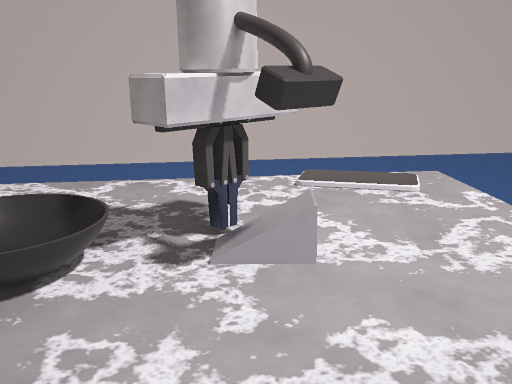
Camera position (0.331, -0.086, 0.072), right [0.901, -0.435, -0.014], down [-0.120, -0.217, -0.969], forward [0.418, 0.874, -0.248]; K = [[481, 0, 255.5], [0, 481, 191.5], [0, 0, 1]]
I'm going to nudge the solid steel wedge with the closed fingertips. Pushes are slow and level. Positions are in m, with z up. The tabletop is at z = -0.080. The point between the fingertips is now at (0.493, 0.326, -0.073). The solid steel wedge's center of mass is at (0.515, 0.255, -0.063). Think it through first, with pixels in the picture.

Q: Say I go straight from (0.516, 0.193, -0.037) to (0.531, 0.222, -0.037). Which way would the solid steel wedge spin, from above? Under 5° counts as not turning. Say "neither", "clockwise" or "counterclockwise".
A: Center of mass: (278, 233)
Path: (320, 224) to (316, 211)
Looking along the push, its line passes 0.030 m right of the center of mass.
Pushing on the right turns it counterclockwise.
Answer: counterclockwise
